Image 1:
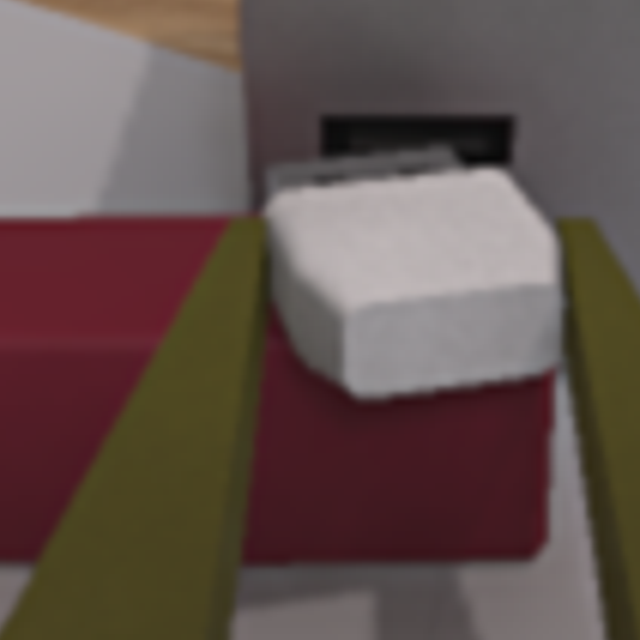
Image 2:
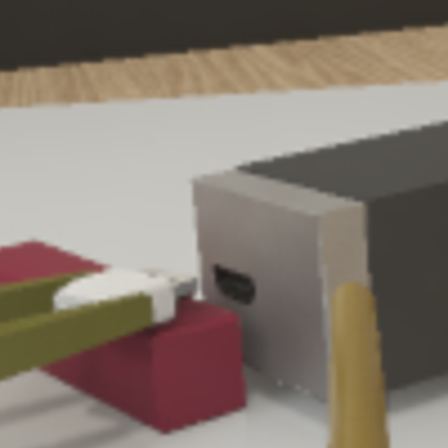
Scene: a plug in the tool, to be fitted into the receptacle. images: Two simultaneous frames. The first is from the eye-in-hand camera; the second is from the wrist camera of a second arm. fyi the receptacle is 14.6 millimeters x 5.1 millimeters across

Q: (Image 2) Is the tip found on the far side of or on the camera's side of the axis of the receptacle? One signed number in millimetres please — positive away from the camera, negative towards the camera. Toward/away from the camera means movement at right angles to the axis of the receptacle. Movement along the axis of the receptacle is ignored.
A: 3.7
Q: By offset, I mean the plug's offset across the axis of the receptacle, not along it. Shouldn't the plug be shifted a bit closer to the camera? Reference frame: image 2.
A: Yes
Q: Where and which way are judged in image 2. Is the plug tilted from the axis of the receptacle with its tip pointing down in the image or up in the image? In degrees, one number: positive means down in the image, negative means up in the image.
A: -2.8
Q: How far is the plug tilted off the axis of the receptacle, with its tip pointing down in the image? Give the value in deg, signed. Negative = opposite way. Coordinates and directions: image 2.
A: -2.8
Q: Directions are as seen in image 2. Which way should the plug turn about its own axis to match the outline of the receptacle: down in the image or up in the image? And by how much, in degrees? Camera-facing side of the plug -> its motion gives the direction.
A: 0.0 degrees
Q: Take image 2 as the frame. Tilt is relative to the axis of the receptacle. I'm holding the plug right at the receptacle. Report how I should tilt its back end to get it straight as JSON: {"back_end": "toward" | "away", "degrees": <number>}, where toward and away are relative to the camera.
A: {"back_end": "away", "degrees": 14.4}
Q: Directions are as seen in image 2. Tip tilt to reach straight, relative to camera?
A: 14.4° toward the camera.
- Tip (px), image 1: (358, 182)
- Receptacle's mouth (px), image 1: (417, 150)
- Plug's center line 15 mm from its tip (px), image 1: (409, 265)
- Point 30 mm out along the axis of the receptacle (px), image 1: (422, 332)
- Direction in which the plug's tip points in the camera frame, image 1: [-0.25, -0.34, 0.91]
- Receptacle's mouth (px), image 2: (234, 285)
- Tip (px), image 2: (176, 282)
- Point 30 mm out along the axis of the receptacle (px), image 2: (104, 318)
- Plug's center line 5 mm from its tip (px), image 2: (159, 288)
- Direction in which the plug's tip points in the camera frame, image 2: [0.68, -0.24, 0.70]
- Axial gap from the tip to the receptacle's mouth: 10.8 mm
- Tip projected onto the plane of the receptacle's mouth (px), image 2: (221, 271)
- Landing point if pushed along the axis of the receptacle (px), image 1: (360, 126)
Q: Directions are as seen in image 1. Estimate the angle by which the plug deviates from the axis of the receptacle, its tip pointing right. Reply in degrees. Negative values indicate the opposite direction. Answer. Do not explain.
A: -14.6
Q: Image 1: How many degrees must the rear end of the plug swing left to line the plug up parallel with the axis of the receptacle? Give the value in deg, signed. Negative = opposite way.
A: 14.6
